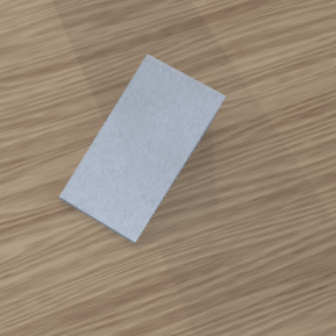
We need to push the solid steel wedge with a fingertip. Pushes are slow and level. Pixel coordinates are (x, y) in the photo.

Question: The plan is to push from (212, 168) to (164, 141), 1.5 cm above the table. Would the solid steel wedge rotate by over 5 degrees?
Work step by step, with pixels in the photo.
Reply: In the photo, it goes mostly left.
The center of mass is at (150, 135).
The push's line passes through the center of mass.
Pushing left, through the center of mass, slides it with almost no turn.
Answer: No.
